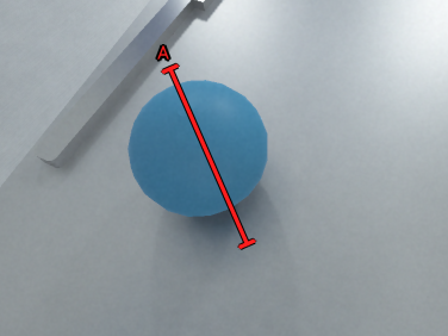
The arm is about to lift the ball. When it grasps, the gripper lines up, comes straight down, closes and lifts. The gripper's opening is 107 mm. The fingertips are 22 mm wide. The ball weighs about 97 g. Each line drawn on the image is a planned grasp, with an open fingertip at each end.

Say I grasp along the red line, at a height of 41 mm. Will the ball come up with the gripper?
Yes.
